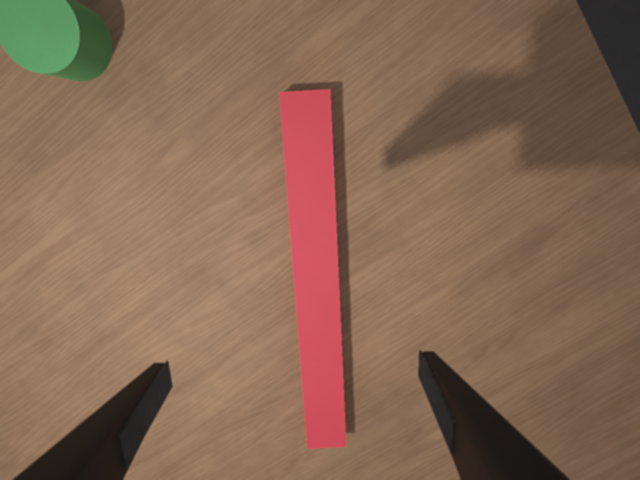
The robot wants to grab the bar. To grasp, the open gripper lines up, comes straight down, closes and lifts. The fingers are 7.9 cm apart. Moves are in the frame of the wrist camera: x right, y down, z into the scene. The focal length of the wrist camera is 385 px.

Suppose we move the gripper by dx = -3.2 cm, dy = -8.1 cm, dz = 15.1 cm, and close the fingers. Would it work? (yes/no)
no

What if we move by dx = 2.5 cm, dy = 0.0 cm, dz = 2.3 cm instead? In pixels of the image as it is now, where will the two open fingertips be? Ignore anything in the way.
(259, 352) and (467, 343)

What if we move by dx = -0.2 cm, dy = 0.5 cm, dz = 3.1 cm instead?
(197, 358) and (394, 350)
